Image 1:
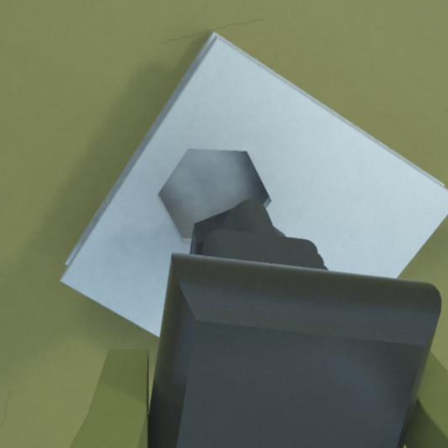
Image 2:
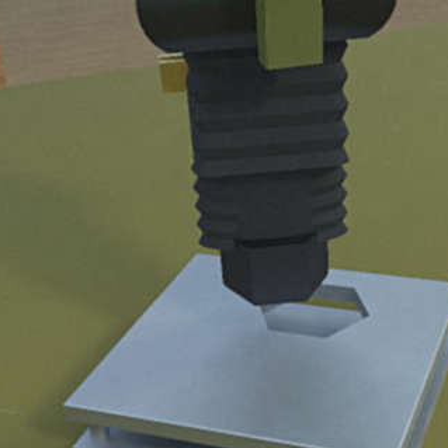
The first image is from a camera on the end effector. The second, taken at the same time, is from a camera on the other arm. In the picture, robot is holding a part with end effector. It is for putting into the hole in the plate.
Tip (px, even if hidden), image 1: [234, 251]
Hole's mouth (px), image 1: [214, 198]
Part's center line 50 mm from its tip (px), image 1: [256, 335]
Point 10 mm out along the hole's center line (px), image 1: [216, 209]
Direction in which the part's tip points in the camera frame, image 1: [0.00, -0.34, 0.94]
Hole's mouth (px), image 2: [312, 308]
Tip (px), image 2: [276, 282]
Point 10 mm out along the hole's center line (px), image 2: [311, 277]
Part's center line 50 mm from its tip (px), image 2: [265, 103]
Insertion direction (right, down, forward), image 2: [0.05, 0.85, 0.53]
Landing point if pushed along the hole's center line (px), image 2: [278, 323]
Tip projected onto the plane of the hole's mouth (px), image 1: [230, 235]
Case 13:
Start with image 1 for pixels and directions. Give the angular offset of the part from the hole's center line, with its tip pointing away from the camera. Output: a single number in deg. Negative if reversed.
0.1
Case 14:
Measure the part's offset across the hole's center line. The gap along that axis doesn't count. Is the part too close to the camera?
No.
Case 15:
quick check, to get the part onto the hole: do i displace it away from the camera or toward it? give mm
toward the camera, 12 mm
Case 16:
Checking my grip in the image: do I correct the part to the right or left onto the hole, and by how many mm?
Left, 2 mm
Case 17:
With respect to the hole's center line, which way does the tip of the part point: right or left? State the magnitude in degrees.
Left, 0.2°
